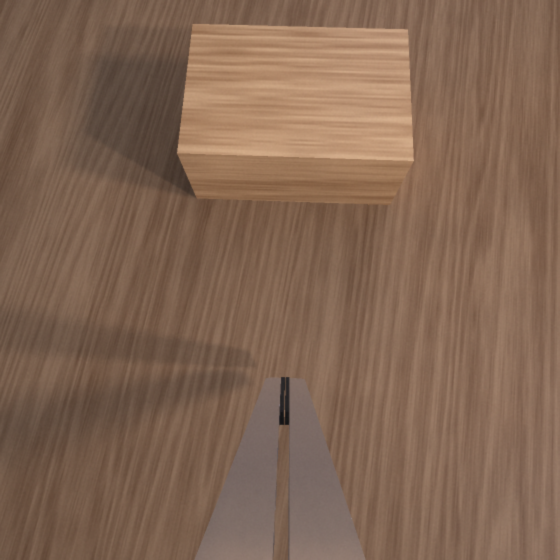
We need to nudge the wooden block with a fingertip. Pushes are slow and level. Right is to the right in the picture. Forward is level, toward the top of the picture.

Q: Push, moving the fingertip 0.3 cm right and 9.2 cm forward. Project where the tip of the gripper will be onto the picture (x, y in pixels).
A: (293, 134)

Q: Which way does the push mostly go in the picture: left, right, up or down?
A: up

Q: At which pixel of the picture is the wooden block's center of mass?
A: (296, 118)

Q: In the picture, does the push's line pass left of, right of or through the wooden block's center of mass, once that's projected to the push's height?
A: Through it

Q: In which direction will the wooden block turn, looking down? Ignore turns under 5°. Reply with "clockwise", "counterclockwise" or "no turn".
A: no turn
